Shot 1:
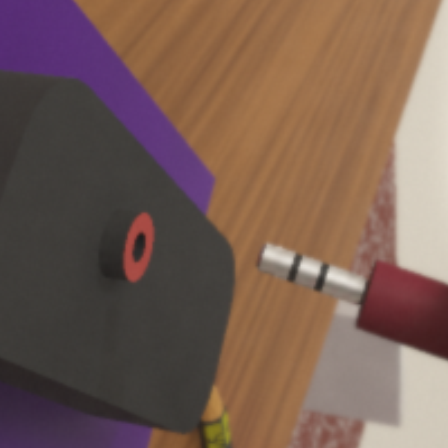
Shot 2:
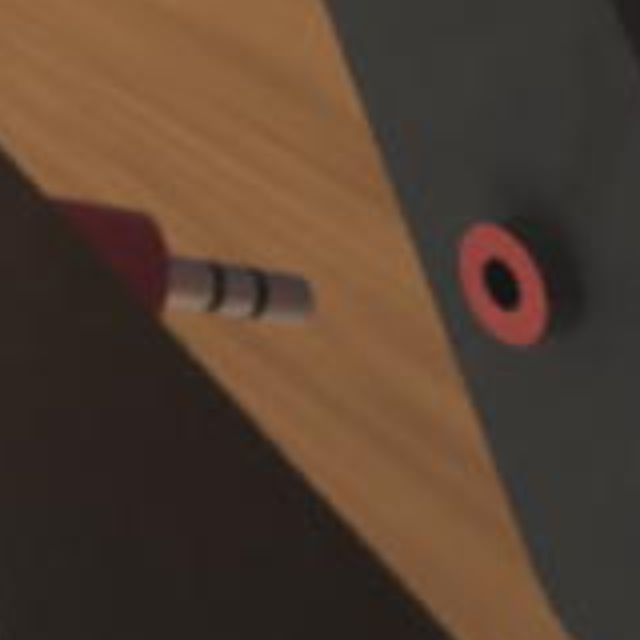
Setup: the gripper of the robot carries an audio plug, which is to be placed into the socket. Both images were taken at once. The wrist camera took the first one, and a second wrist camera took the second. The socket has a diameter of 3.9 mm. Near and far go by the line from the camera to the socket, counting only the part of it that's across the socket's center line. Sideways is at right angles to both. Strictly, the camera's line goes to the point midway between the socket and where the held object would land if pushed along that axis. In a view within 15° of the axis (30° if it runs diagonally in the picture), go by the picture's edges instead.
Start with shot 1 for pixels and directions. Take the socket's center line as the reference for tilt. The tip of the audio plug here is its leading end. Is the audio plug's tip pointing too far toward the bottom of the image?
No
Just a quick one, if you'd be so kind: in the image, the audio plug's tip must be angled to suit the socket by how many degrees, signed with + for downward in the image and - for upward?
+10°
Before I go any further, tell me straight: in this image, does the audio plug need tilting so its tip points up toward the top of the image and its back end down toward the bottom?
No
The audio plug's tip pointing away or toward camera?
toward
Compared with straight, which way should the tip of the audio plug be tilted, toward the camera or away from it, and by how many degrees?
Away from the camera, 14°
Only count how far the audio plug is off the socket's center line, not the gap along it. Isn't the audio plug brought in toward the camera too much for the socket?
No
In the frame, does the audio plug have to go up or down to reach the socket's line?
It has to go down in the frame.
